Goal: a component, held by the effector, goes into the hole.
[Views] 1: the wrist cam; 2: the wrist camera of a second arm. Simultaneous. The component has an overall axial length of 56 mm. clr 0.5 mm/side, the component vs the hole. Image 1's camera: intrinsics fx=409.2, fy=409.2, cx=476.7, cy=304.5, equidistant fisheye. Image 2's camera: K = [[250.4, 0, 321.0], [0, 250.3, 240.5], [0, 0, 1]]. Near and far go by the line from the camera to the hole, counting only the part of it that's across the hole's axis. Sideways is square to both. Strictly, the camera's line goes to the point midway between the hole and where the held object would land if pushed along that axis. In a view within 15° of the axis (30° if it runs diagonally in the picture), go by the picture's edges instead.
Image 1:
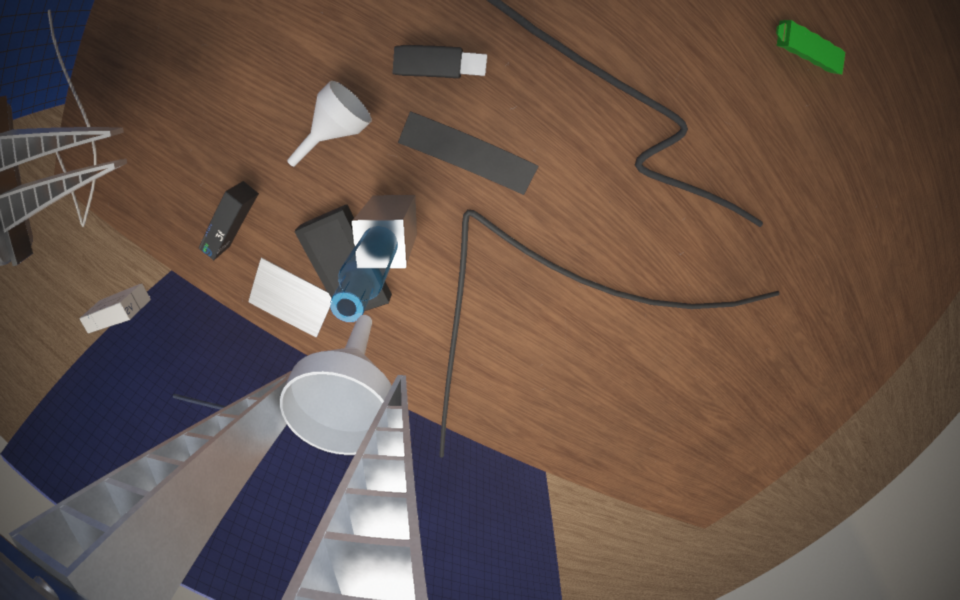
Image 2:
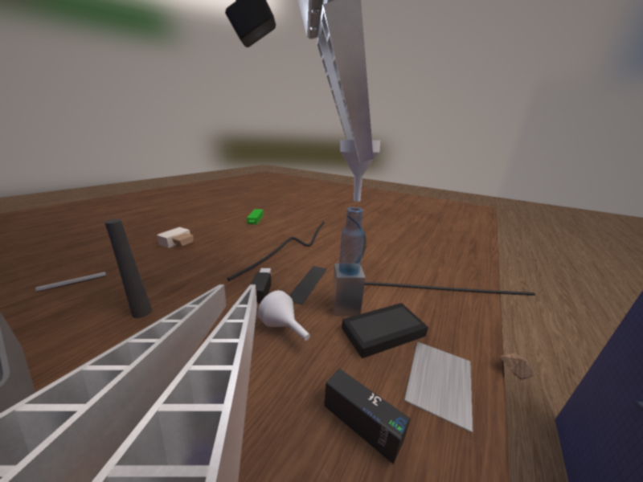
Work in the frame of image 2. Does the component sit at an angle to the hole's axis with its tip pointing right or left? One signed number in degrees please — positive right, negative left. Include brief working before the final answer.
Tip at [356, 200]
30 mm back along its center line: [358, 169]
If it were straight, that would be at [360, 169]
The difference has a component of 1.4 px left
At about 1.06 px/mm, that's 1.4 / 1.06 = 1.3 mm
Its back end leans asin(1.3 / 30) = 2° that way, so its tip points right
So: 2
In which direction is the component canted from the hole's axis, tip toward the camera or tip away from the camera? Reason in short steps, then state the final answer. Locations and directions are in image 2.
If it were straight, the component would be seen about 75° from end-on
It's seen about 78° from end-on
Its back end leans 78 - 75 = 3° away from the camera, so its tip points toward the camera
So: toward
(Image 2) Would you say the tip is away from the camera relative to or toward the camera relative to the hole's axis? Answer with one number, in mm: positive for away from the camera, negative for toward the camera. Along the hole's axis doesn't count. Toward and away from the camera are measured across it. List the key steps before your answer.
Image 2: tip at [356, 200], hole at [355, 209]
Image 1: tip at [364, 321], hole at [346, 307]
Let g be the gap along the axis, d the offset away from image 2's camera, and s the offset to the right in image 2
s ≈ 0.9 mm
In image 2 it looks 8.6 mm out along the axis: 0.96 g + 0.28 d = 8.6
In image 1 it looks 9.4 mm across the axis (right is positive): 0.94 d + 0.33 s = 9.4
Solving: g = 6.1 mm, d = 9.7 mm
So: 9.7
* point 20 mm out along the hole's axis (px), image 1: [333, 334]
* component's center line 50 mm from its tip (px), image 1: [338, 403]
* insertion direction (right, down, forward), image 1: [0.00, -0.52, 0.85]
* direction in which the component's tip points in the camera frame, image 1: [-0.06, -0.49, 0.87]
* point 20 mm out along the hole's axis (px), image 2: [357, 188]
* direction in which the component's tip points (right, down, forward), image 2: [0.00, 0.93, 0.36]
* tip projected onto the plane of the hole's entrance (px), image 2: [356, 206]
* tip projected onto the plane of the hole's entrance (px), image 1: [367, 313]
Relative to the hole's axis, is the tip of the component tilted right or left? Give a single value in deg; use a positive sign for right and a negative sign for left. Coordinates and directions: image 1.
-2
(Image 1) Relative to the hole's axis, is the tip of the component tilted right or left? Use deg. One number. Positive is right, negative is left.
-2
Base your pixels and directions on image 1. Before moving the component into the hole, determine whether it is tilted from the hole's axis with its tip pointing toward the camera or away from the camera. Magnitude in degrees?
away, 3°
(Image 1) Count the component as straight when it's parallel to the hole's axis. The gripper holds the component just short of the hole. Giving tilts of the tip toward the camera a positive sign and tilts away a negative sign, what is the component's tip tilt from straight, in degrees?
-3°
